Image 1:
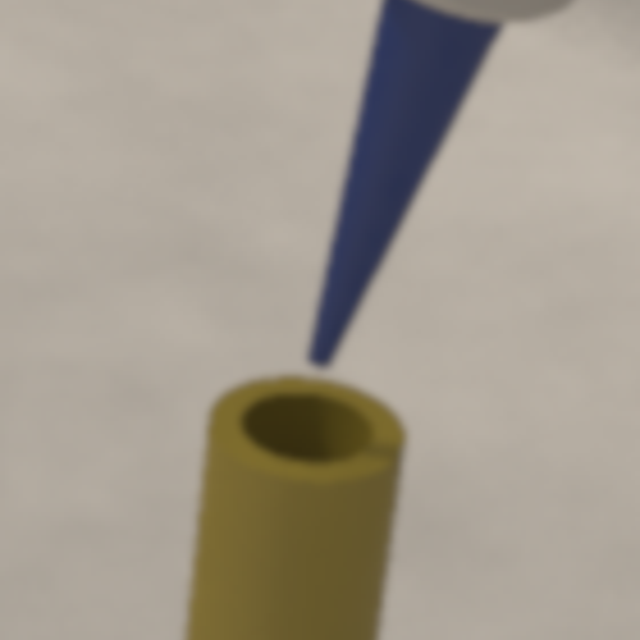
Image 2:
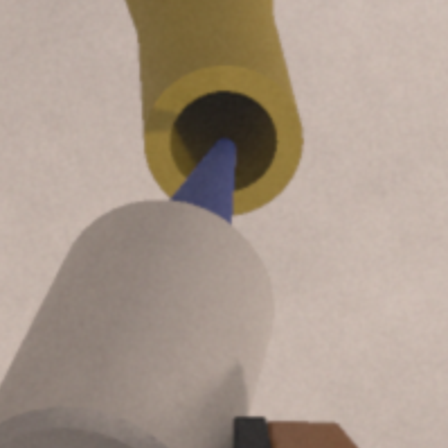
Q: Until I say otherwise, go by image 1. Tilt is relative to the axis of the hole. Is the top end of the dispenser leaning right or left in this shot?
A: Right.
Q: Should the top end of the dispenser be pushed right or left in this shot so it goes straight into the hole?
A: Left.
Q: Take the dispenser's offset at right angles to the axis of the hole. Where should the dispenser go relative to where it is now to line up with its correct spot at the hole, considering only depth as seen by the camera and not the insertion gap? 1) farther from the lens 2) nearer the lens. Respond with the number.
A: 1
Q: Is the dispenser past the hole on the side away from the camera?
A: No
